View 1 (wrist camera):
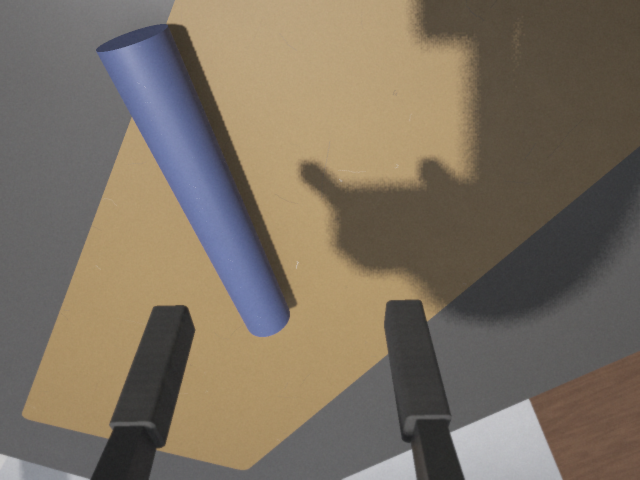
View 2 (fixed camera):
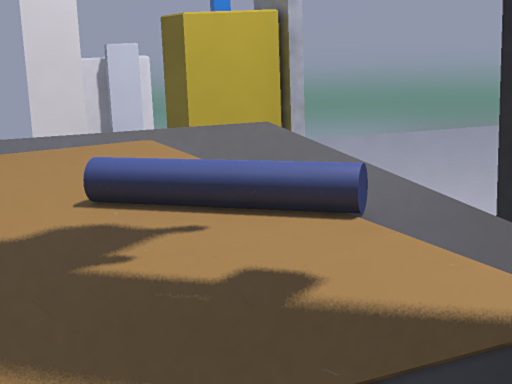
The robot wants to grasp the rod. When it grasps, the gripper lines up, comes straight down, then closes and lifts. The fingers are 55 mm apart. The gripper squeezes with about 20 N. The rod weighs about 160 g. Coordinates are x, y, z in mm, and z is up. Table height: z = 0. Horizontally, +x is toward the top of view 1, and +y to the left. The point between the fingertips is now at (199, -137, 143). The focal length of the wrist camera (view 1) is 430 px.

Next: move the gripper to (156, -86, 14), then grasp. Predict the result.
It's held firmly, and lifts cleanly.

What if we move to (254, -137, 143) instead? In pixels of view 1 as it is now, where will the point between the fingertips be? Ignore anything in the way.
(275, 138)

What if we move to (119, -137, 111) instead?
(299, 375)

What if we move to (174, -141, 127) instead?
(303, 328)

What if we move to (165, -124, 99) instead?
(265, 287)

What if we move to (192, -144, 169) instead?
(310, 413)

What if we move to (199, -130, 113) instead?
(270, 247)

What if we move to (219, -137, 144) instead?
(284, 269)

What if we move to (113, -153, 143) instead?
(335, 451)
